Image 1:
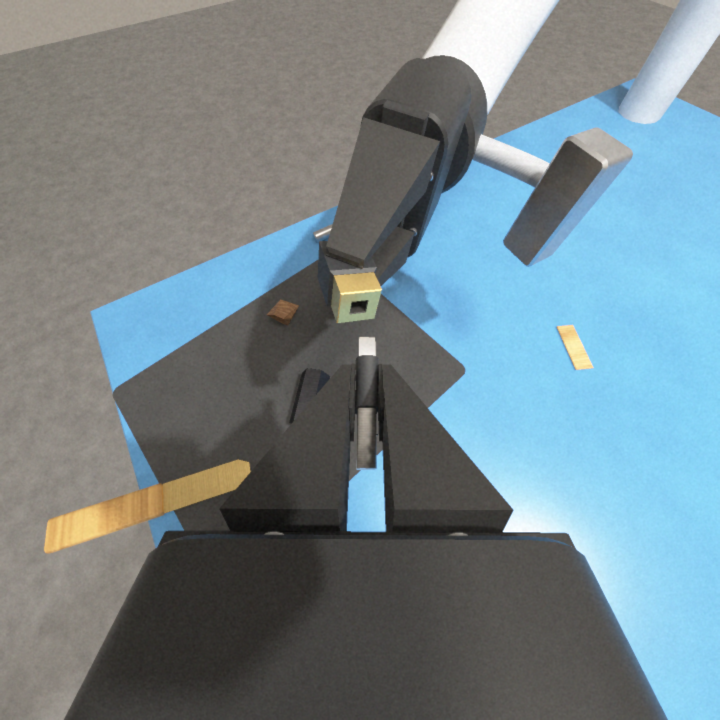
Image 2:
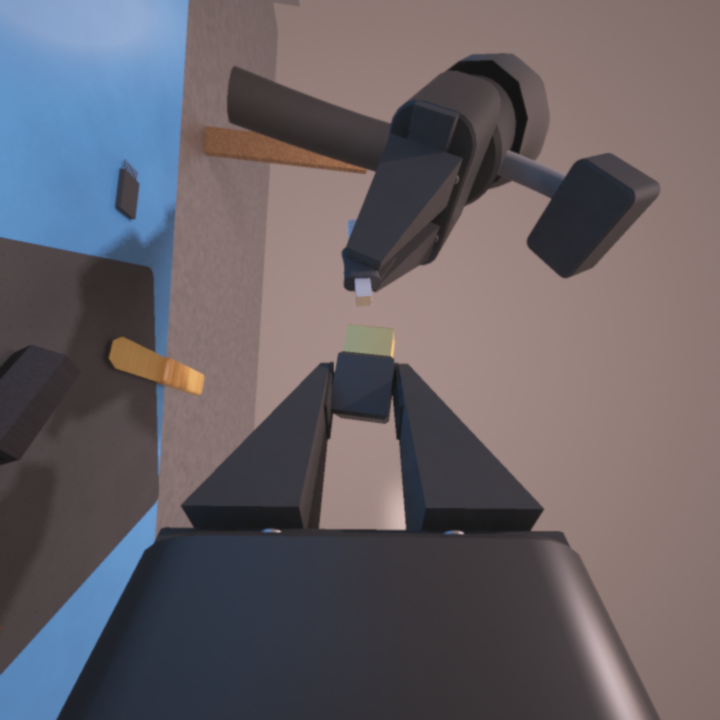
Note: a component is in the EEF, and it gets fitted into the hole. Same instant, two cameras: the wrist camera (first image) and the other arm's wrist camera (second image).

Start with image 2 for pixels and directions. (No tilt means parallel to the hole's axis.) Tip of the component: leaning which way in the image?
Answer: Right
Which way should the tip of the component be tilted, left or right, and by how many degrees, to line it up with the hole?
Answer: Left, 11 degrees
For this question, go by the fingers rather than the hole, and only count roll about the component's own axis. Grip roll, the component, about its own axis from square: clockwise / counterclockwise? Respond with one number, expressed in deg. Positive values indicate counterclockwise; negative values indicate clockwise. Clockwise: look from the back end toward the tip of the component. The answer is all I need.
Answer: -4
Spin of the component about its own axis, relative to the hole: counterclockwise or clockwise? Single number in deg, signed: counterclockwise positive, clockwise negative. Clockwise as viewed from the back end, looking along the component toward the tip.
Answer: 7
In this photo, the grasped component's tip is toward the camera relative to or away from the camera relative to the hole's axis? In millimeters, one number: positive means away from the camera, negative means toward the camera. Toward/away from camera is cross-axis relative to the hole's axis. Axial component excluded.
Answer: 1
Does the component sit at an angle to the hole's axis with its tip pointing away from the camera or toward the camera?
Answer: Toward
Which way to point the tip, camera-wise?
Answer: Away from the camera.
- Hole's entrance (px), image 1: [358, 307]
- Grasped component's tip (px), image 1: [366, 340]
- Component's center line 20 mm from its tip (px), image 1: [366, 388]
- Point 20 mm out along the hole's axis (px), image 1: [373, 344]
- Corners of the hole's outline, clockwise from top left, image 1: [352, 302], [367, 300], [365, 312], [350, 313]
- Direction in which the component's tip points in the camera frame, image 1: [0.00, -0.92, 0.40]
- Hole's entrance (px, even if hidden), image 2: [372, 333]
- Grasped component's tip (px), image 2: [364, 301]
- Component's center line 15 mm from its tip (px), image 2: [361, 275]
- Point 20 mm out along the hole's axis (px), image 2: [378, 288]
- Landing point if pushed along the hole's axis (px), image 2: [359, 332]
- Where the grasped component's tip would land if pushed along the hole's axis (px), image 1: [357, 316]
